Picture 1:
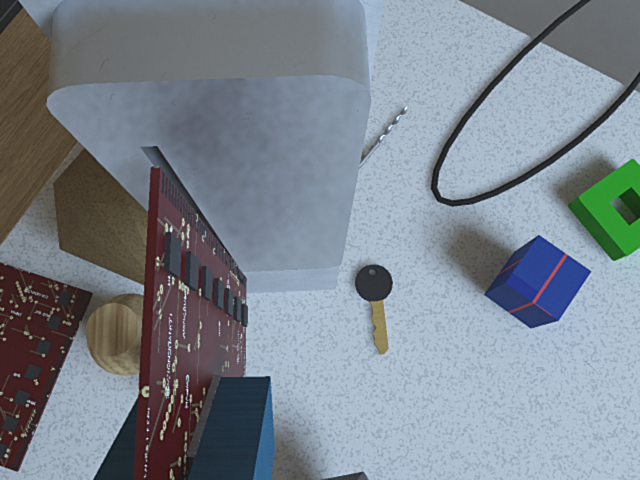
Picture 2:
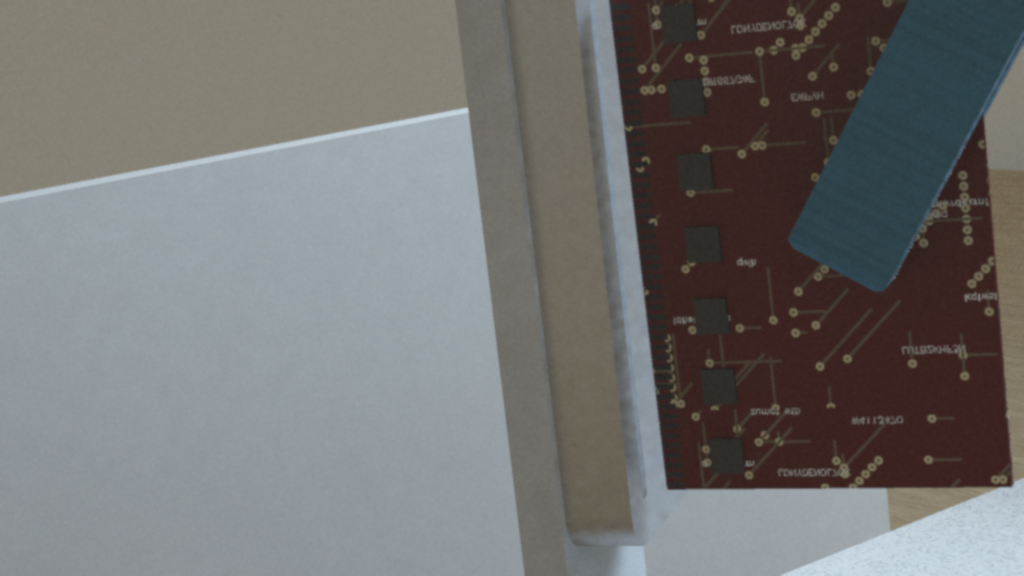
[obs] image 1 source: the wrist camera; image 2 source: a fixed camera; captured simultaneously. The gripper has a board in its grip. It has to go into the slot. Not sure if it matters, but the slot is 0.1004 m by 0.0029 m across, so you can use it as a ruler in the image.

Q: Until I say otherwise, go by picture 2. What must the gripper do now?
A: Move the board 2.2 mm toward the camera. Then guide it straight in.
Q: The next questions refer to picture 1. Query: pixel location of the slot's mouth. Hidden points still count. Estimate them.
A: (205, 227)
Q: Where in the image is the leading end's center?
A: (214, 240)
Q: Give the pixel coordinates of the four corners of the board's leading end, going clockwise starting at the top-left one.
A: (155, 171), (164, 171), (245, 275), (240, 276)
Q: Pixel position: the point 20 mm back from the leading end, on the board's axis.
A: (212, 322)
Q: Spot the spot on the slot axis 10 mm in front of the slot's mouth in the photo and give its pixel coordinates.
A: (205, 266)
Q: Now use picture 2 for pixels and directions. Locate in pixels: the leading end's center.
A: (638, 244)
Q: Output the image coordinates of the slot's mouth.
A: (618, 246)
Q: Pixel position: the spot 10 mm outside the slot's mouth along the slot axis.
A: (668, 243)
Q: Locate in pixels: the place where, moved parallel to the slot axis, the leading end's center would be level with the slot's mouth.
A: (621, 244)
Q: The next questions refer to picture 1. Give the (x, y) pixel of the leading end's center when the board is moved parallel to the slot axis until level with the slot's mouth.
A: (214, 226)
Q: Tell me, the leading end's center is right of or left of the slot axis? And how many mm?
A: 2.2 mm right
